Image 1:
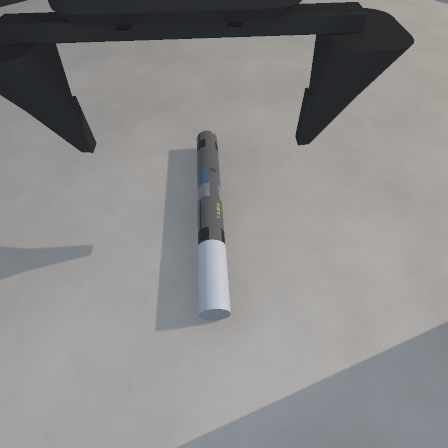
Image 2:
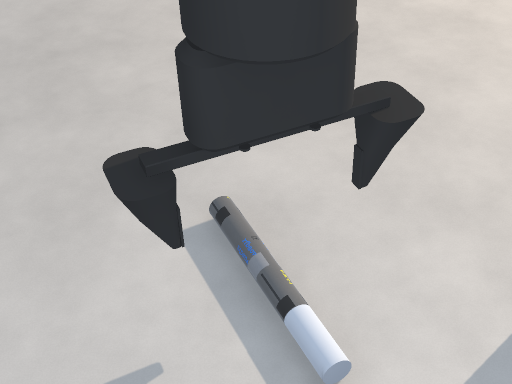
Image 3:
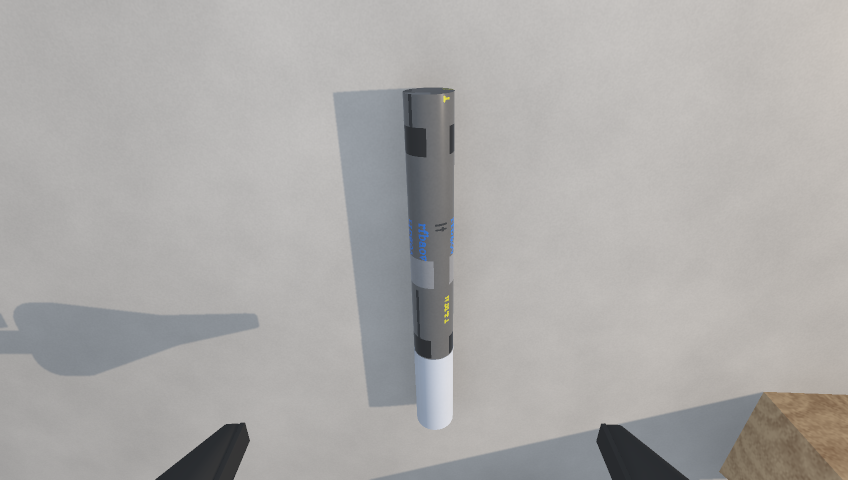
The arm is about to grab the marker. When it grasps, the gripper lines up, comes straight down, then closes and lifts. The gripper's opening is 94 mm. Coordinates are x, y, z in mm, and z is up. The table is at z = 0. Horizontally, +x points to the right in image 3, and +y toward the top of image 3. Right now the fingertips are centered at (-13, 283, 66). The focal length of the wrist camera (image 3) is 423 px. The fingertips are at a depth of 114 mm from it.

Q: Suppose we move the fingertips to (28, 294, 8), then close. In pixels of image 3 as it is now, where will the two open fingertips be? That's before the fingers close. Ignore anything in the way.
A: (405, 279) and (653, 280)

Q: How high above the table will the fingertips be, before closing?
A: 8 mm

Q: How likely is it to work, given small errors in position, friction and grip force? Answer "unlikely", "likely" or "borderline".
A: borderline

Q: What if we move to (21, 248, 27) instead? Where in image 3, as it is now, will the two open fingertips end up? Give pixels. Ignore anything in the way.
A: (388, 408) and (631, 408)
